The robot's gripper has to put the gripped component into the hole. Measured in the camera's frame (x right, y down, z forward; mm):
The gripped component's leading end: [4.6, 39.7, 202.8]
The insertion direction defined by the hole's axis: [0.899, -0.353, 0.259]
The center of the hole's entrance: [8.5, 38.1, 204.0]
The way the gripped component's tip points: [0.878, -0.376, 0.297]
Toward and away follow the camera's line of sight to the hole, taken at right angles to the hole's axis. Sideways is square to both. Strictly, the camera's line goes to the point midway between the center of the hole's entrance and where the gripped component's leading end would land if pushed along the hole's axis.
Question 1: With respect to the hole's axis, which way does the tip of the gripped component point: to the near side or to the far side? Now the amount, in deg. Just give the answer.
2° to the far side
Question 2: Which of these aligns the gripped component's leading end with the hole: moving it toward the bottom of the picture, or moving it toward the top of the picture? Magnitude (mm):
0.1 mm up
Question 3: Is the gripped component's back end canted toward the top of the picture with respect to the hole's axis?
no
